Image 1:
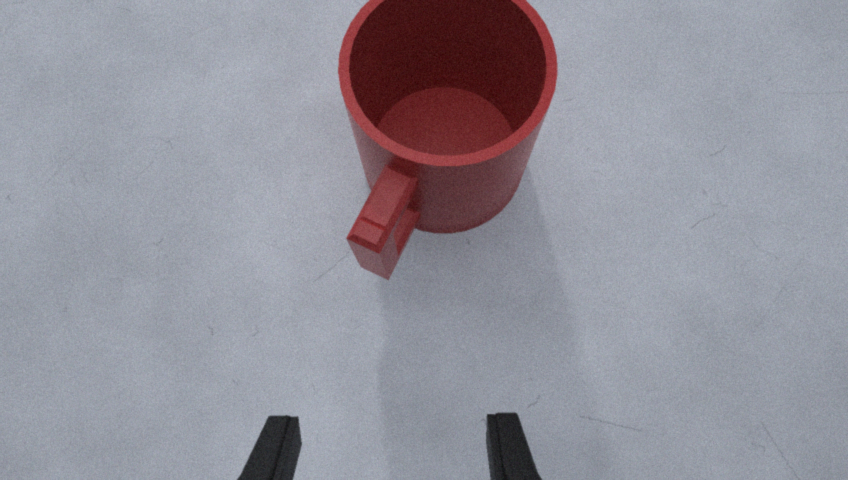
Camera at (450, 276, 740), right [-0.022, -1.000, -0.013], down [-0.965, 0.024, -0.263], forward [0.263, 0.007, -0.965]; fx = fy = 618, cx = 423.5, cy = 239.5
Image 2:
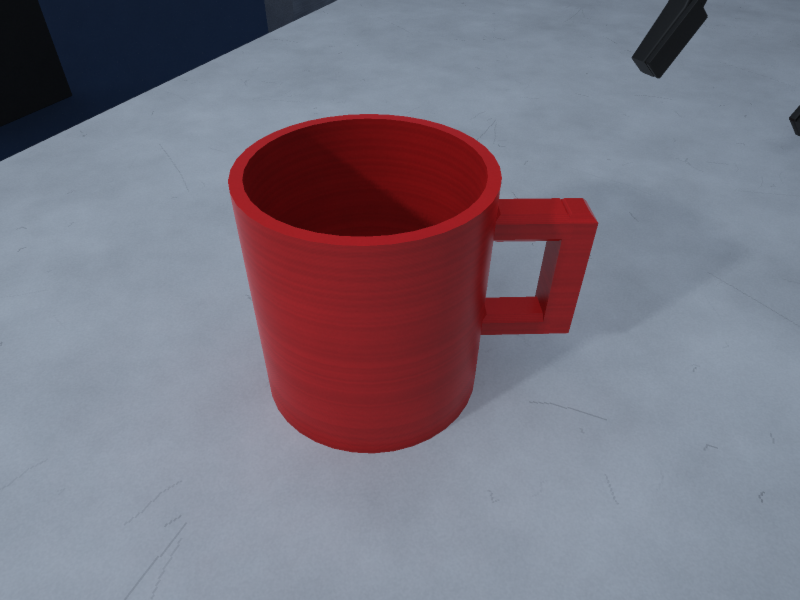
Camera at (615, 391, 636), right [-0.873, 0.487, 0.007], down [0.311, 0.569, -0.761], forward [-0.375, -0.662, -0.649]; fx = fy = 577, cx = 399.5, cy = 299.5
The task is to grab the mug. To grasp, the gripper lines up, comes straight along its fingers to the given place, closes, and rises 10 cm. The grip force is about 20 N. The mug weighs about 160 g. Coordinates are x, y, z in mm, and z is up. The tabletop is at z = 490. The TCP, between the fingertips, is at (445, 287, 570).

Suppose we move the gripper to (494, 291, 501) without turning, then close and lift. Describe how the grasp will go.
The fingers miss it, and close on air.

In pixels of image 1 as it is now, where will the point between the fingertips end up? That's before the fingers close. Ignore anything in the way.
(391, 292)

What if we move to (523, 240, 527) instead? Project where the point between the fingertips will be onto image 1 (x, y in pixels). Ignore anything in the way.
(527, 198)
